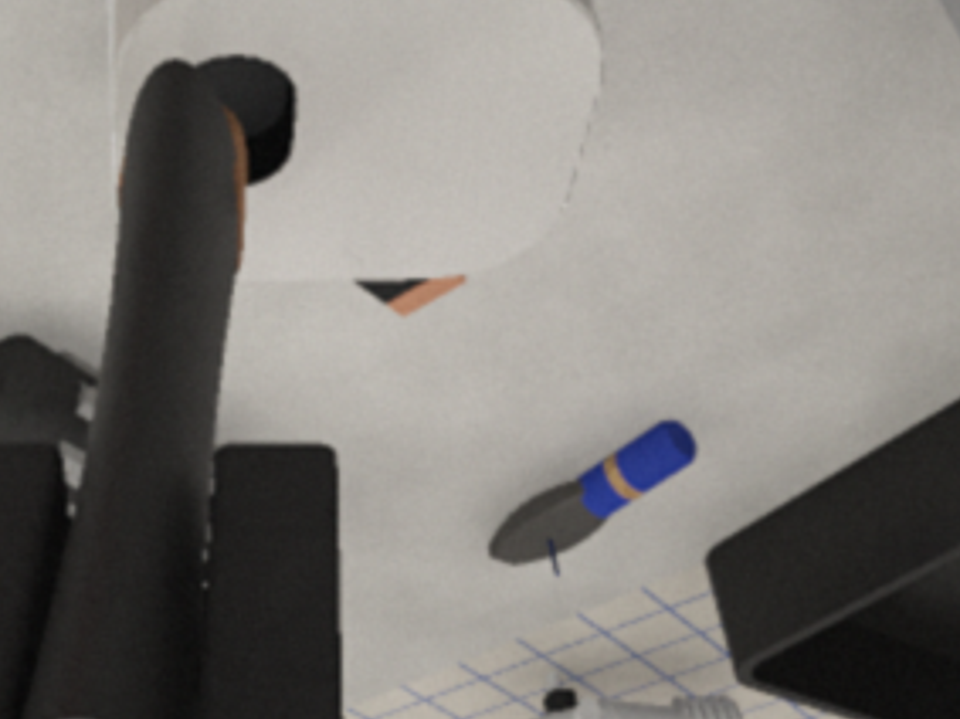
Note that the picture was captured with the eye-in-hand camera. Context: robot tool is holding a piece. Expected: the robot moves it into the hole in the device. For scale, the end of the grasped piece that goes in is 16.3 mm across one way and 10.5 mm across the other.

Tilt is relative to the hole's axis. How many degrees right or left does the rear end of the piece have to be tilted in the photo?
5° right.

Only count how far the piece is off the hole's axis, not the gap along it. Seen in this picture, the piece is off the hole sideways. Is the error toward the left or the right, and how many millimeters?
Toward the left, 4.3 mm

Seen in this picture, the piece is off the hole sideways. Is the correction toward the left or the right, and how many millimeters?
Toward the right, 4.3 mm

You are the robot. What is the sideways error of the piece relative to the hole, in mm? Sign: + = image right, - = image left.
-4.3 mm

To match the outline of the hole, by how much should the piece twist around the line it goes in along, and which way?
Clockwise, 3°.

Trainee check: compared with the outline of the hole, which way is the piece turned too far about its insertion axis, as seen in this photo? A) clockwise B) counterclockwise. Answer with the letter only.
B

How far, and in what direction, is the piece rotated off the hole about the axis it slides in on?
3 degrees counterclockwise

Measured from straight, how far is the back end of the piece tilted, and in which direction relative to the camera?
15°, toward the camera
